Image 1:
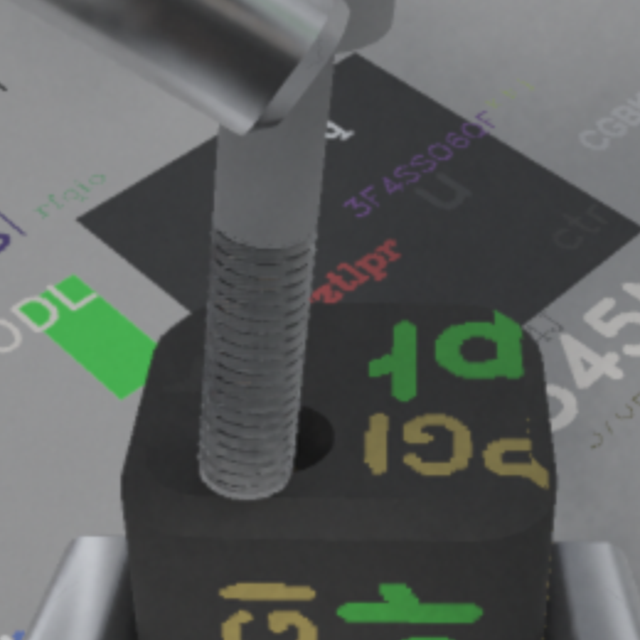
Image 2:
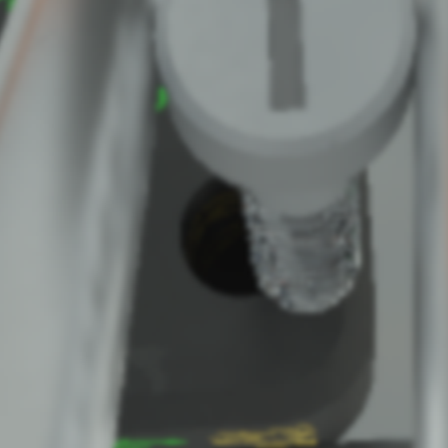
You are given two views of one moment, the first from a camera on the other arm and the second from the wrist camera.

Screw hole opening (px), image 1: (279, 437)
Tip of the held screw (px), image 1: (245, 470)
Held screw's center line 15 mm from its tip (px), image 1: (261, 271)
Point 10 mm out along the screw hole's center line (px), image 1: (274, 311)
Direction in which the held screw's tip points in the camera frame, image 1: [-0.12, 0.84, 0.53]
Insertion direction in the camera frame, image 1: [-0.02, 0.85, 0.53]
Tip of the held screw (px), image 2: (307, 260)
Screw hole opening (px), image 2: (241, 232)
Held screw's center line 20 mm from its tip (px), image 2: (297, 149)
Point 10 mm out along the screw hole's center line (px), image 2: (233, 199)
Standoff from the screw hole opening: 0.4 mm
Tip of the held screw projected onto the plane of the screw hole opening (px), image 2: (308, 262)
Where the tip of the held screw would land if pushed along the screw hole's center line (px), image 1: (245, 475)

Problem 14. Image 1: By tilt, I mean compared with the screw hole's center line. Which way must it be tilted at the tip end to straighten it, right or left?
right

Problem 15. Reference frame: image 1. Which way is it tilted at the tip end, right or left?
left

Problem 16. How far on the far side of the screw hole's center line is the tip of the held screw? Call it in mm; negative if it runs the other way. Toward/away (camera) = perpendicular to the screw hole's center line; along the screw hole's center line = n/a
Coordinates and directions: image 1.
-3.4

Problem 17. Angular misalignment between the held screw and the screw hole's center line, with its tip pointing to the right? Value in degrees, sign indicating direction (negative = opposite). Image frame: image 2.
0.4
